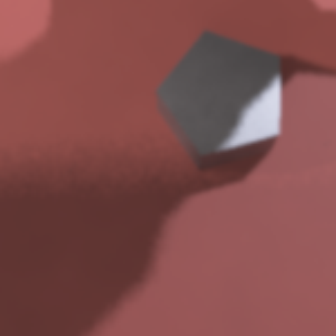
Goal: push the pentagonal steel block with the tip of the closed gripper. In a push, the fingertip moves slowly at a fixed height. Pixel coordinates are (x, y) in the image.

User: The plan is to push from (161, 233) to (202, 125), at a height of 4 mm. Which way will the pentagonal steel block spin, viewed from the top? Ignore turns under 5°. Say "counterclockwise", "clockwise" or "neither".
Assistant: neither
